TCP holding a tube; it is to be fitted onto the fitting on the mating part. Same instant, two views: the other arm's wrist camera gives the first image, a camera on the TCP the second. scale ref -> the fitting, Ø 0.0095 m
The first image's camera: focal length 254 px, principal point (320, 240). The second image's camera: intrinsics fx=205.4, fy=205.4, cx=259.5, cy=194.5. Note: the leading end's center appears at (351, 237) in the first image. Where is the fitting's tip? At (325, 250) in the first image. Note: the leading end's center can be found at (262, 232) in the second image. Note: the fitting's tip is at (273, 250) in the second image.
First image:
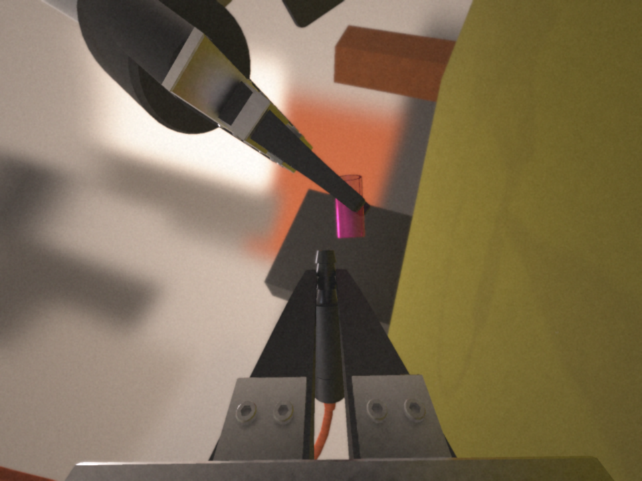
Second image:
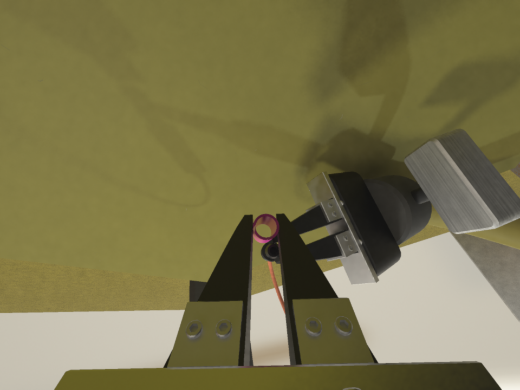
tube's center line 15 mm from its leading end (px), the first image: (349, 204)
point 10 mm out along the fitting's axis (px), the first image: (324, 227)
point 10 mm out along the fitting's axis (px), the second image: (274, 250)
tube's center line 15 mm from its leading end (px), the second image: (264, 229)
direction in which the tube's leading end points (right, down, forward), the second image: [-0.04, 0.28, 0.96]
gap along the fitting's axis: 0.0055 m
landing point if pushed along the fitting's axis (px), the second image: (262, 233)
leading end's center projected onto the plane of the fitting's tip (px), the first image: (351, 249)

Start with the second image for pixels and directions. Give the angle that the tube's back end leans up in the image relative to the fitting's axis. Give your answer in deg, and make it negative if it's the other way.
-1

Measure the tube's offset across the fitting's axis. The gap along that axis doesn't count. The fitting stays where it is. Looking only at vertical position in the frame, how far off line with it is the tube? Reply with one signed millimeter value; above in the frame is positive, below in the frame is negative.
+10.3 mm

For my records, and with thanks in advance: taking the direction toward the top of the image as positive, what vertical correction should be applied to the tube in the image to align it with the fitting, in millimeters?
-10.3 mm

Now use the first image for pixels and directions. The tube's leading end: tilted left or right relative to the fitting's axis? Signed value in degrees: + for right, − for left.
1
